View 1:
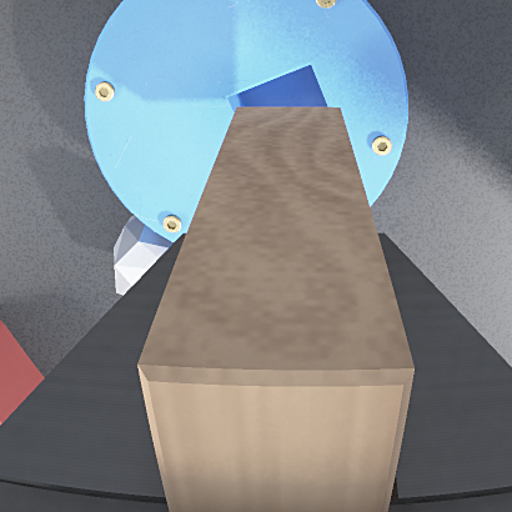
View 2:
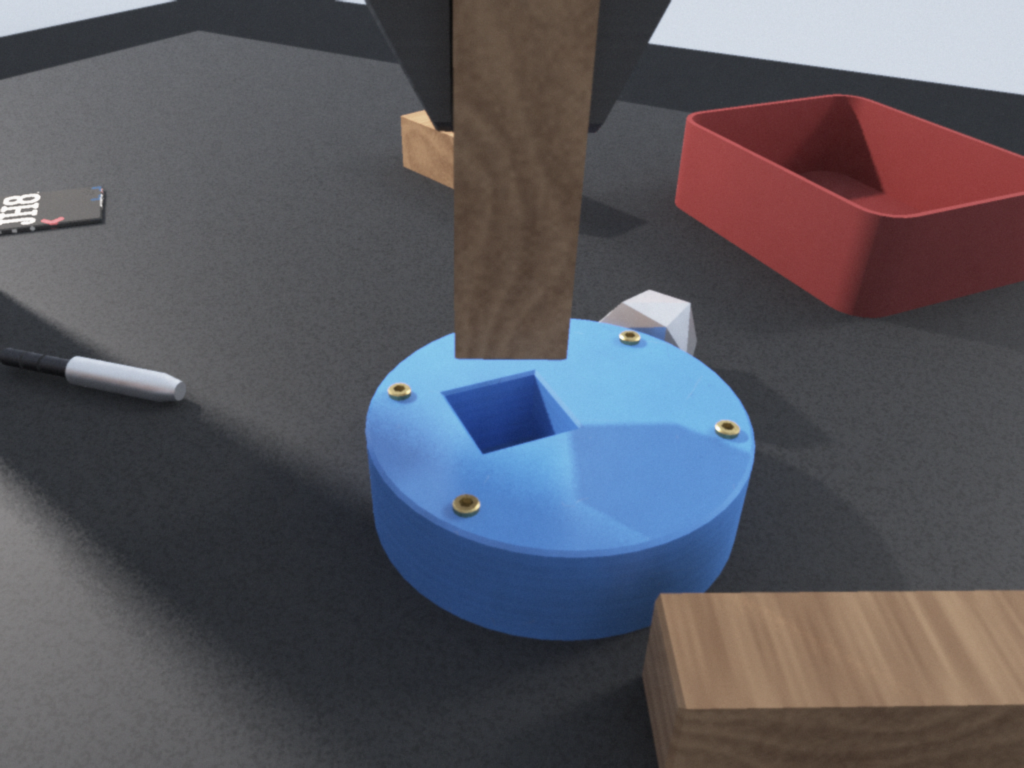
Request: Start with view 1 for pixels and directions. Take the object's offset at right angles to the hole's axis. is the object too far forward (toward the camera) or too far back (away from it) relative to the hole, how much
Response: too far back, 2 mm
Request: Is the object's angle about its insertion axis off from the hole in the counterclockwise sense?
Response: No.
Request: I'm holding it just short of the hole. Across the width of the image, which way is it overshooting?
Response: To the right.
